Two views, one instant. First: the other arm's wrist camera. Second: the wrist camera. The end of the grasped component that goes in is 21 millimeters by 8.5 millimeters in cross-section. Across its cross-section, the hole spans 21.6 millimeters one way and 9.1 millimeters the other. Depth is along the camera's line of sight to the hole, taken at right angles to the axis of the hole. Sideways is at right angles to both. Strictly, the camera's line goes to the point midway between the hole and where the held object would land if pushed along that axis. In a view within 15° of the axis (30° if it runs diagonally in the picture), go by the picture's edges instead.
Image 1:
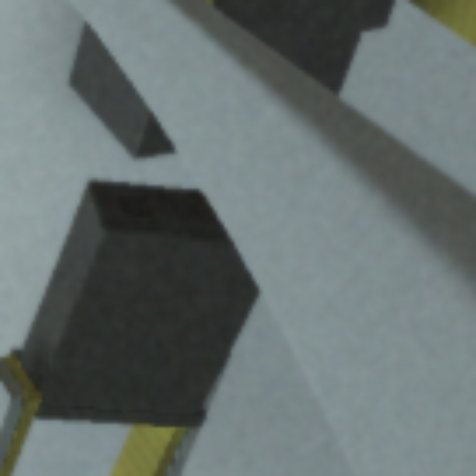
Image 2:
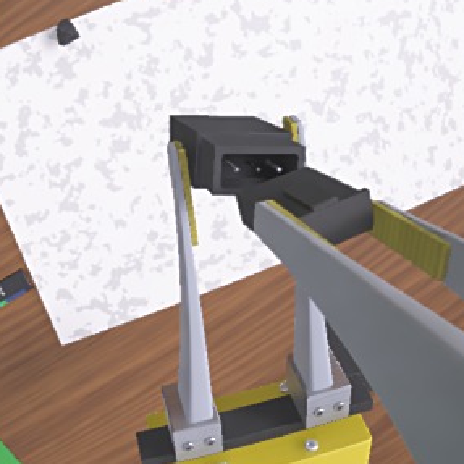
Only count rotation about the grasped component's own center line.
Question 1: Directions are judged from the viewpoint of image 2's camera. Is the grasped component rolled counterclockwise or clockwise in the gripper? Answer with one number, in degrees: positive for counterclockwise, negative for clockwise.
19
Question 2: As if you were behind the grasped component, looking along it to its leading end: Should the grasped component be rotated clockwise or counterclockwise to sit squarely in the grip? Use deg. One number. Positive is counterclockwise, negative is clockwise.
-19
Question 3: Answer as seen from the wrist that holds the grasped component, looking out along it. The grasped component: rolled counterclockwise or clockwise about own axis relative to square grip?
Counterclockwise
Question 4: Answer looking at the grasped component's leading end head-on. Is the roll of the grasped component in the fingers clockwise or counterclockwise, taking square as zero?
Clockwise
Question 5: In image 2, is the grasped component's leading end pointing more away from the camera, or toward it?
Away
